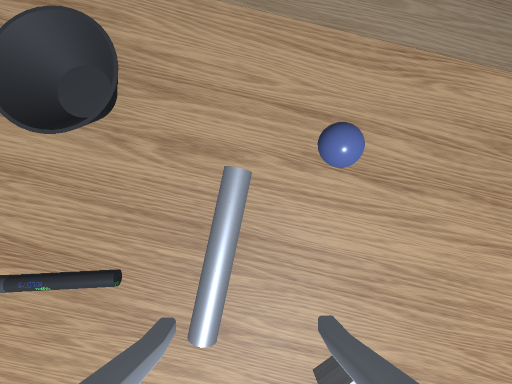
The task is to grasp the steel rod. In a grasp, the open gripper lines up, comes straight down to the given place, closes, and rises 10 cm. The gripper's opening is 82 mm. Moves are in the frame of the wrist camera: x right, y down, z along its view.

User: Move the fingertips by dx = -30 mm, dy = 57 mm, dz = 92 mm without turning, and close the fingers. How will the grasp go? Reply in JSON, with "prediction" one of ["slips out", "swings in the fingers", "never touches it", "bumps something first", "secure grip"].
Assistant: {"prediction": "swings in the fingers"}

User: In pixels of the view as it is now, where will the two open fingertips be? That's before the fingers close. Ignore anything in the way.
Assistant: (176, 333) and (262, 331)

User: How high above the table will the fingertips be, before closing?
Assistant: 13 mm
